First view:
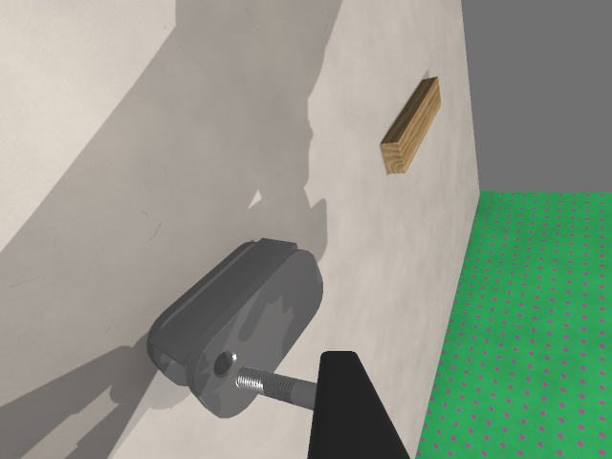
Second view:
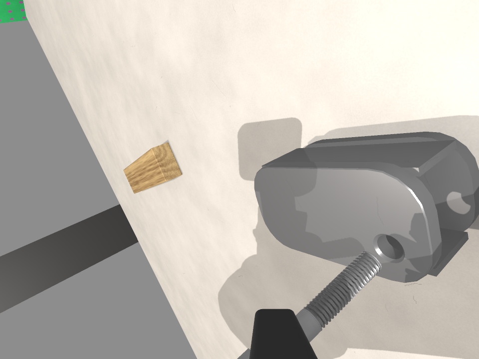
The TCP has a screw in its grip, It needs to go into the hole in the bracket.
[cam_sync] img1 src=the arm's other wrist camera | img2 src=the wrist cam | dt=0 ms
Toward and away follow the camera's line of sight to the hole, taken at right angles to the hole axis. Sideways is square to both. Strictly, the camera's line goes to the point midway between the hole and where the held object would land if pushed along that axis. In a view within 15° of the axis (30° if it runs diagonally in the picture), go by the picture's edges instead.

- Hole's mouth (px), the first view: [225, 363]
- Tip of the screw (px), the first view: [242, 377]
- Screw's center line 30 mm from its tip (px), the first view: [302, 393]
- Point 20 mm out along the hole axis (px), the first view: [258, 383]
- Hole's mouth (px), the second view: [388, 248]
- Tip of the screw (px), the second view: [371, 260]
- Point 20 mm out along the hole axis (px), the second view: [354, 279]
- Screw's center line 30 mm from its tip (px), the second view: [308, 323]
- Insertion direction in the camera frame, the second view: [0.77, -0.38, 0.51]
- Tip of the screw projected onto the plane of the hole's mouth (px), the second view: [389, 244]
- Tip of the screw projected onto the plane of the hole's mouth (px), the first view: [226, 367]
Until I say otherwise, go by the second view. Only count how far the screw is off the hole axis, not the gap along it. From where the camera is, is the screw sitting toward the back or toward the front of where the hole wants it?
front
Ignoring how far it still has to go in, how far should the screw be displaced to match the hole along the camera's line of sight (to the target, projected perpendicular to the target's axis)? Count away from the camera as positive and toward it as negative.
+1.6 mm
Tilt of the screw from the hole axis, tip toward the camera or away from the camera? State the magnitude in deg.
Toward, 12°
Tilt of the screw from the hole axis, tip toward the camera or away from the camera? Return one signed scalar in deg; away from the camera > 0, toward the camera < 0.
-12
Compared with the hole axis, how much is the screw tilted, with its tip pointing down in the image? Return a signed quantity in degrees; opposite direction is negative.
-2
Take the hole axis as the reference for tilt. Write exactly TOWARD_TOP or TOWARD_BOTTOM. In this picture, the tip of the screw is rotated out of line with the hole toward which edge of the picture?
TOWARD_TOP
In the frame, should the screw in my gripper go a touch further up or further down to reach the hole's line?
down
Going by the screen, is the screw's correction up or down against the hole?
The correction is down on the screen.
